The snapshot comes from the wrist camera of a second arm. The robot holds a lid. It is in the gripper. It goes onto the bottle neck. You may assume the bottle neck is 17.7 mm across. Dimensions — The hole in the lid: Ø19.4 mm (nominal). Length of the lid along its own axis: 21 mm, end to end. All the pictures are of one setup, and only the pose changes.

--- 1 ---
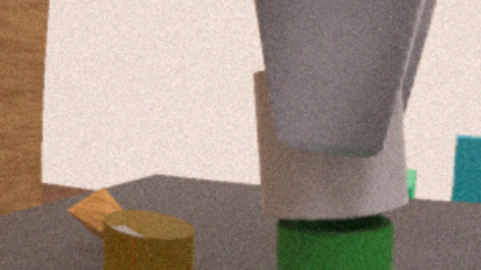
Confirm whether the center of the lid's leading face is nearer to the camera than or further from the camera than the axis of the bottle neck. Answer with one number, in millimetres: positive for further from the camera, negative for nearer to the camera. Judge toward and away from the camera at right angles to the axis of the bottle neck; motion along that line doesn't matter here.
0.0
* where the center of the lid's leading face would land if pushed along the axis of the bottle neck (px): (335, 220)

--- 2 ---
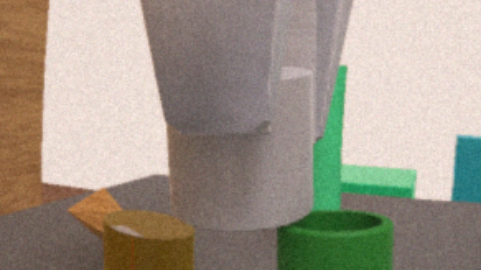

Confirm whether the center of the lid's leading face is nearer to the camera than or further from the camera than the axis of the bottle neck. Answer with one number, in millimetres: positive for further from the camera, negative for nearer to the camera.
2.7
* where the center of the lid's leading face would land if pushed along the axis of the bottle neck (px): (242, 217)

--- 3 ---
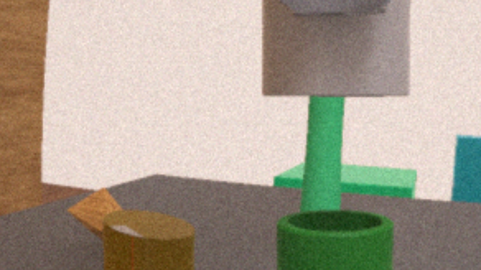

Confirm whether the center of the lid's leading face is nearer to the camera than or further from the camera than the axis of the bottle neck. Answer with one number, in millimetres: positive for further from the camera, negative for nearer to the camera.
0.0
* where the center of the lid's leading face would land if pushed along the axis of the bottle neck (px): (335, 220)

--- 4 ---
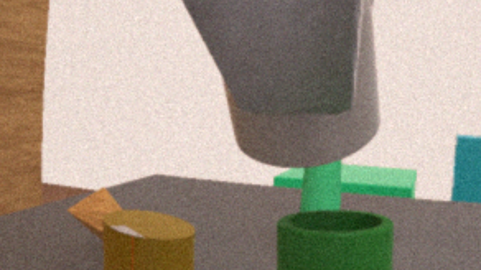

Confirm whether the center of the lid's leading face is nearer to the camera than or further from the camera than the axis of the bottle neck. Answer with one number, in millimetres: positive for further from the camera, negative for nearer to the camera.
0.9
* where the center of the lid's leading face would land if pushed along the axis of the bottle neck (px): (307, 219)

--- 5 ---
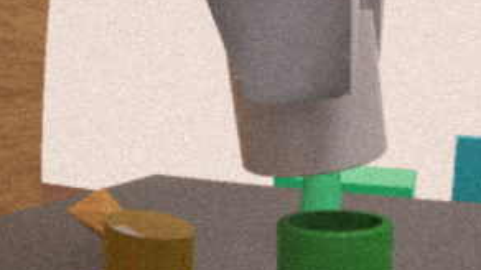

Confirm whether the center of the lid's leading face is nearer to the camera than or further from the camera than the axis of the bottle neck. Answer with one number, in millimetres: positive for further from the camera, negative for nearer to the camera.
0.6
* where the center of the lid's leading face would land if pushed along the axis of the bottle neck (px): (314, 219)

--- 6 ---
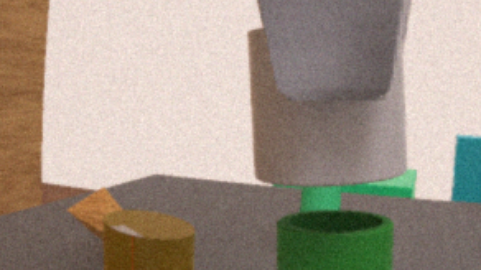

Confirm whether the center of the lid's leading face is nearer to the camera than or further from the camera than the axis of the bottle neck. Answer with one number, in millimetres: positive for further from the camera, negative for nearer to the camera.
-3.3
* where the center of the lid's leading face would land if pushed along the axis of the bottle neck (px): (330, 225)

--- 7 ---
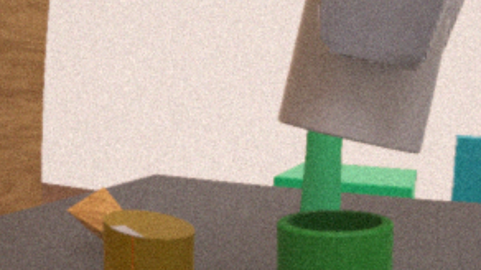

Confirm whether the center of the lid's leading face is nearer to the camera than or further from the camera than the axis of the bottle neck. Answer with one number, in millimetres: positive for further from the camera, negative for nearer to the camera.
0.6
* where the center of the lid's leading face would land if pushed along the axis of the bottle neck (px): (347, 219)

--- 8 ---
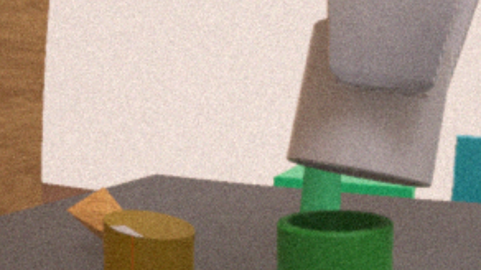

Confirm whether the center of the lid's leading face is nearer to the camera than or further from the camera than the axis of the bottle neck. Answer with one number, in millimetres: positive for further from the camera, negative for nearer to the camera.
-0.6
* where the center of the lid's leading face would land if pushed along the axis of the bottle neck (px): (357, 221)
